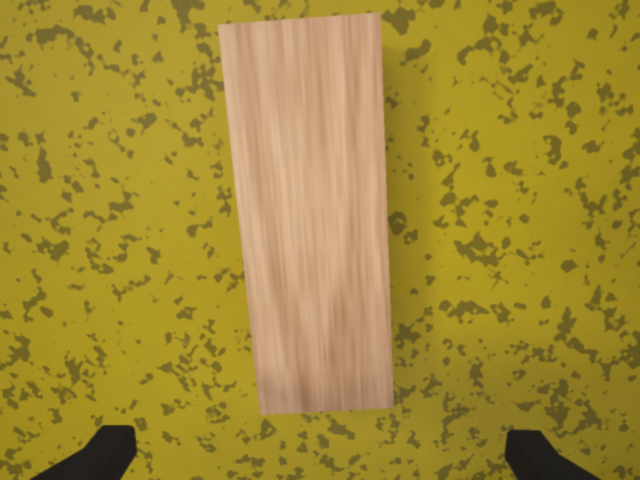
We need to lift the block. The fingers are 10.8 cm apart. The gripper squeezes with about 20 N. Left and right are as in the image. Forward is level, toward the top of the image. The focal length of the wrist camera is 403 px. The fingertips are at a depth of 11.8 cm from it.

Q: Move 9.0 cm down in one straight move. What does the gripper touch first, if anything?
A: The table
